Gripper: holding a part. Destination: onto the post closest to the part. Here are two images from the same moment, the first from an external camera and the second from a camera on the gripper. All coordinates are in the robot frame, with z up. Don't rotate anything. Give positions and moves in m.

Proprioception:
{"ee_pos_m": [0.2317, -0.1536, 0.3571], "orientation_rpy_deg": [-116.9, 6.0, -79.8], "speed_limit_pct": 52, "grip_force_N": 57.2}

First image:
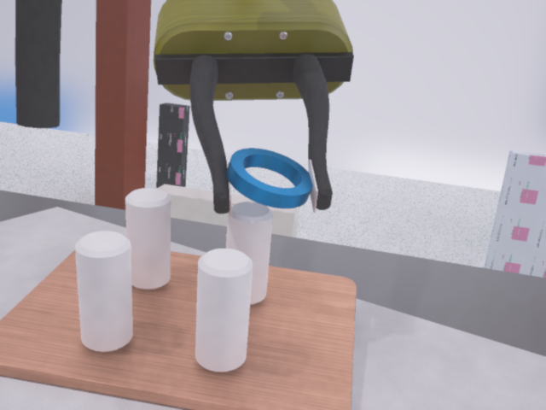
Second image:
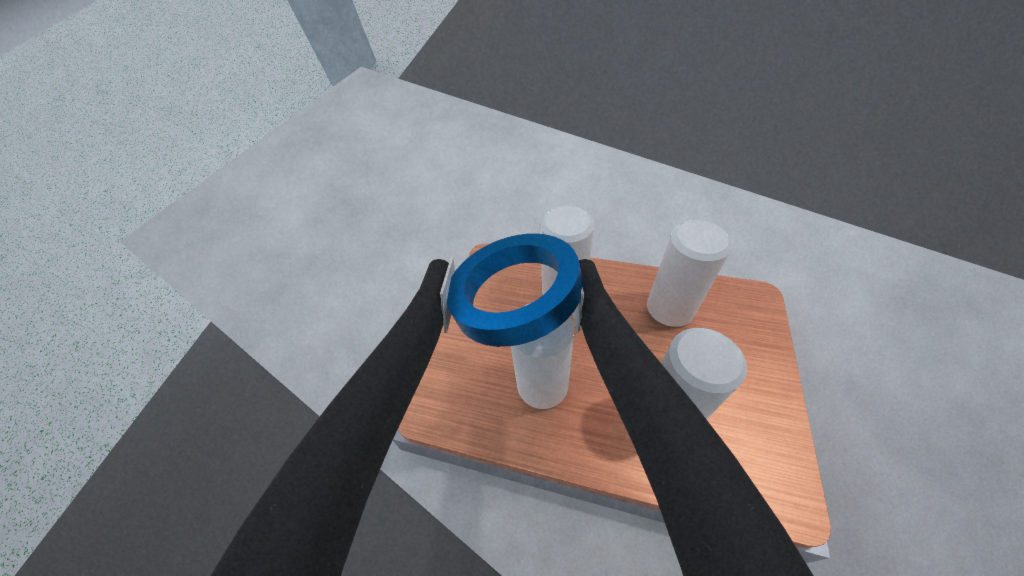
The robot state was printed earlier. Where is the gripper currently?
[0.2317, -0.1536, 0.3571]
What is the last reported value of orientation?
[-116.9, 6.0, -79.8]
